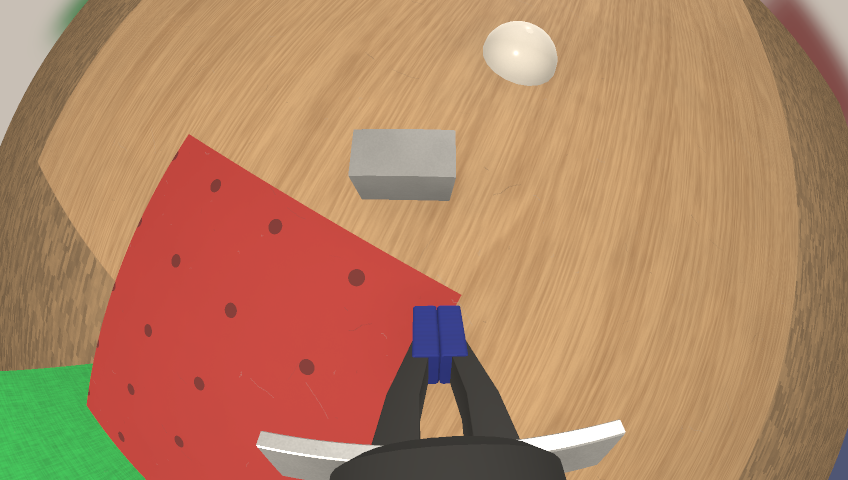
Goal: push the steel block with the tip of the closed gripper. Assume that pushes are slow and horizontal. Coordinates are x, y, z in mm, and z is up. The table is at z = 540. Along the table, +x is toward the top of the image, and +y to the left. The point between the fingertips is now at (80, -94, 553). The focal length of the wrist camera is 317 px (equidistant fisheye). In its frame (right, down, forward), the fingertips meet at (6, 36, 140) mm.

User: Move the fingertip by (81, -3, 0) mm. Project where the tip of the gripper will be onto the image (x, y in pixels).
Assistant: (441, 154)

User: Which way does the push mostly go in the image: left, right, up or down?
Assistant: up

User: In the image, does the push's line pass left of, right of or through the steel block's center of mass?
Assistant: Right of it

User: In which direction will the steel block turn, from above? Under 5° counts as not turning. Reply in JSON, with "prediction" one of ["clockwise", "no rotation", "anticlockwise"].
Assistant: {"prediction": "anticlockwise"}

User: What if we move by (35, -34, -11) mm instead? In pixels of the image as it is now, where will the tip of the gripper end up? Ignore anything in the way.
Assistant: (501, 248)
